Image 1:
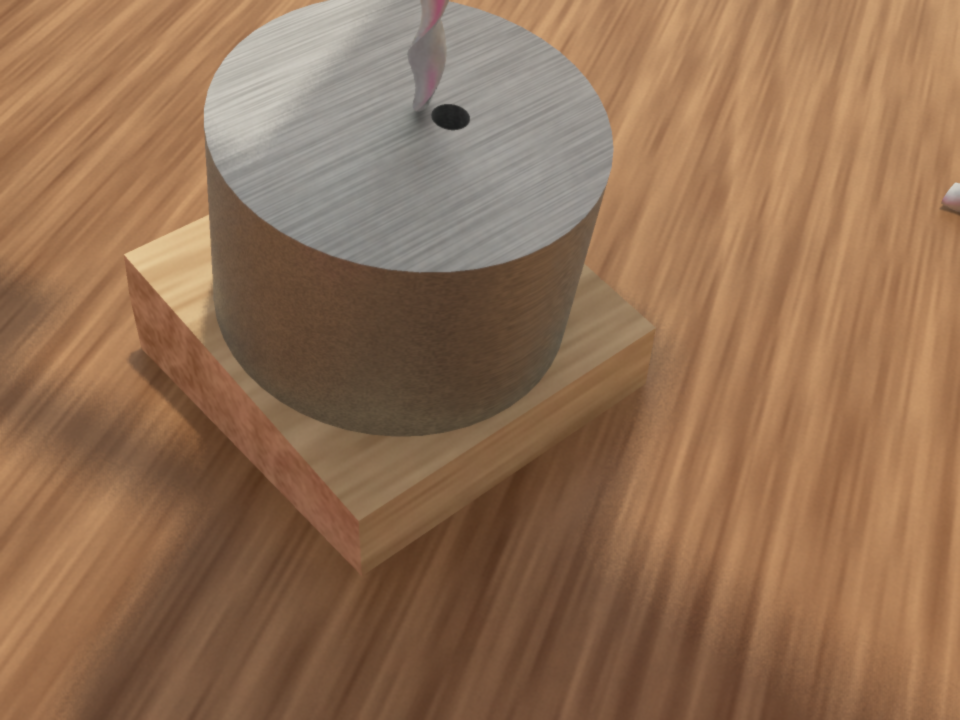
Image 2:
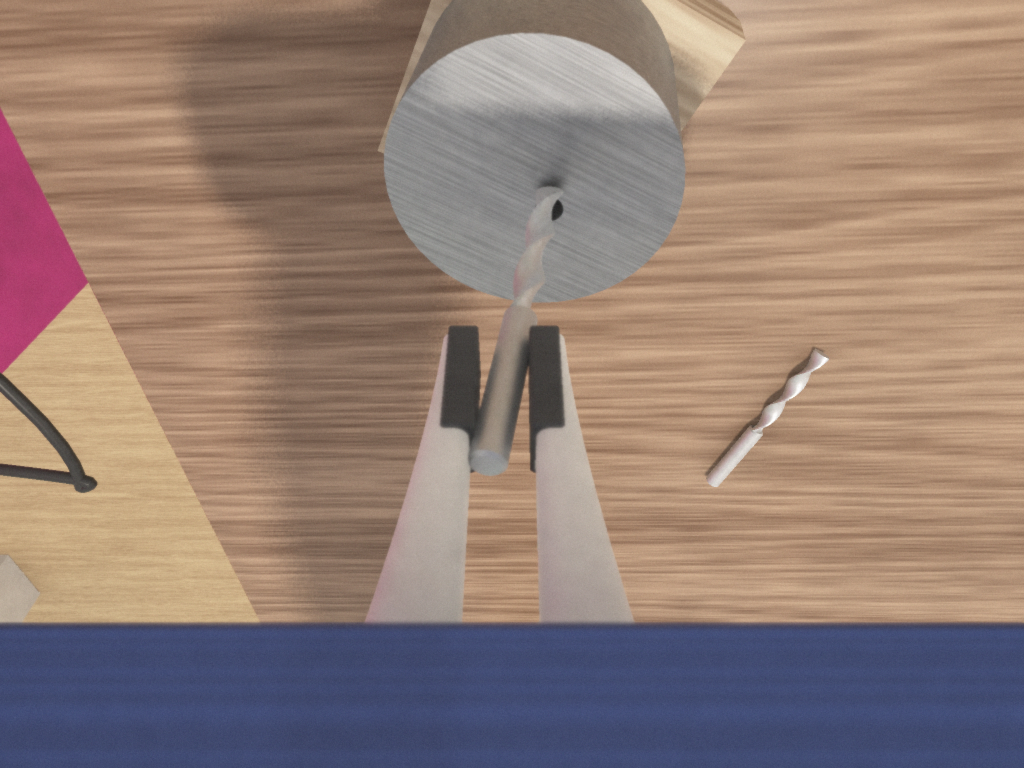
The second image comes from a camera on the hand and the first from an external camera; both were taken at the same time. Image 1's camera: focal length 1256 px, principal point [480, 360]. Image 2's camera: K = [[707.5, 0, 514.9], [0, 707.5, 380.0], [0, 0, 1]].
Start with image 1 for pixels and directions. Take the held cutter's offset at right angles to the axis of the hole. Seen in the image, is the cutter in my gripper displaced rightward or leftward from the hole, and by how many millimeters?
Leftward, 5.2 mm
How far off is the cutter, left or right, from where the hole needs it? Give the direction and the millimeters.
5.2 mm left
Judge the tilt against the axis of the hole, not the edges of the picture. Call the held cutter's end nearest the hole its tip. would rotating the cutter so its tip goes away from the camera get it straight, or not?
no
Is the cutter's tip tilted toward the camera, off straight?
No.
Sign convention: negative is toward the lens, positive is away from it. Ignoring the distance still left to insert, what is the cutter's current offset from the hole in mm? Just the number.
1.9
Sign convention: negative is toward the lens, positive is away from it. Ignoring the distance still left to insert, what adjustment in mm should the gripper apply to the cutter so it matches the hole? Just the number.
-1.9
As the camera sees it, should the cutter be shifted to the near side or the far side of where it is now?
the near side
